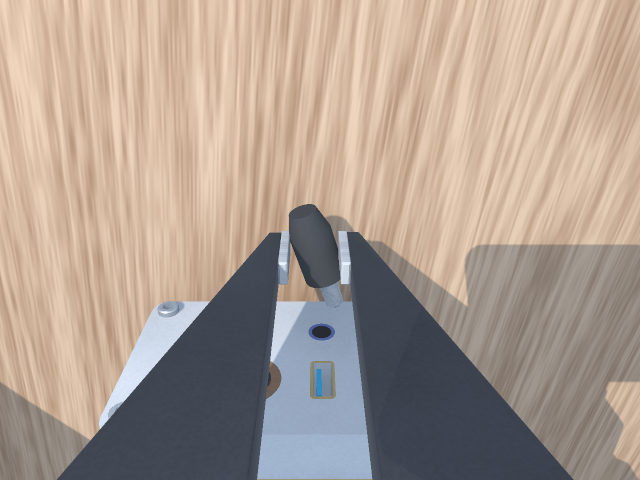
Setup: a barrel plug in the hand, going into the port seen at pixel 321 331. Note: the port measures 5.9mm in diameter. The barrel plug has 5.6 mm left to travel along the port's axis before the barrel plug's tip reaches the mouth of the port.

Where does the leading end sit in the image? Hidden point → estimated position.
(335, 303)
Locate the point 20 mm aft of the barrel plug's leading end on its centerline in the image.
(316, 250)
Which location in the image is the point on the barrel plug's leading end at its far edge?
(335, 299)
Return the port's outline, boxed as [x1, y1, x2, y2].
[311, 325, 331, 338]
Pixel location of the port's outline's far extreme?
(321, 325)
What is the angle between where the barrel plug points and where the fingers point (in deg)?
87.7
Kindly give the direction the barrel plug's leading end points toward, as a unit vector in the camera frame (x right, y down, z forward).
[0.29, 0.83, 0.48]
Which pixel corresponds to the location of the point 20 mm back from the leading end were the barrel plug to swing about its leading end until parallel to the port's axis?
(336, 246)
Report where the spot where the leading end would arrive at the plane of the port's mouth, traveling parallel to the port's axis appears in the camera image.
(334, 318)
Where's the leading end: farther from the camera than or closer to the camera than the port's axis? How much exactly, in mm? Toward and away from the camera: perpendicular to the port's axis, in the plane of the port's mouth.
7.0 mm farther
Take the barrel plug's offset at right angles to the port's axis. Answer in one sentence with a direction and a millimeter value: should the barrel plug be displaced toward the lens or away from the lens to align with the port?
It should be displaced 7.0 mm toward the lens.
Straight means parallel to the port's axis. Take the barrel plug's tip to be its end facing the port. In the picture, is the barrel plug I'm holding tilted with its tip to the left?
No
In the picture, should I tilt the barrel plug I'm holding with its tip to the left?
Yes
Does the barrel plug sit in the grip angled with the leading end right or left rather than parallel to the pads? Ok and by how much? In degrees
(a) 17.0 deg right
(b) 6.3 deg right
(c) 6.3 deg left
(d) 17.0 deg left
a
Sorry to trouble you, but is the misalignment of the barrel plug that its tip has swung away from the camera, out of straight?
Yes
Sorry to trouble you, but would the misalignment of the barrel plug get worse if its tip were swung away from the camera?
Yes
